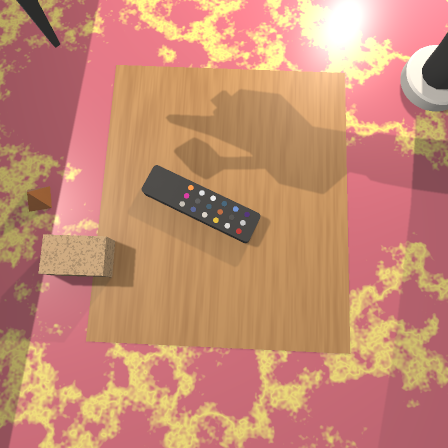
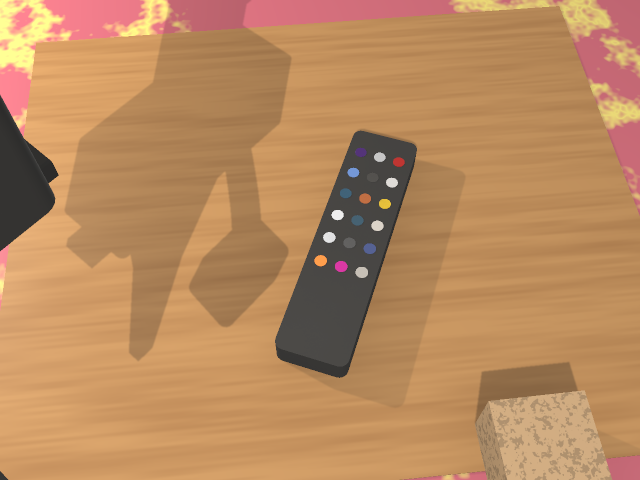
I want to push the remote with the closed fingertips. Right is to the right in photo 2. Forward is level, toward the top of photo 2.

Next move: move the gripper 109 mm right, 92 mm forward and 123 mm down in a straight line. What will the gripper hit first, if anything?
The remote
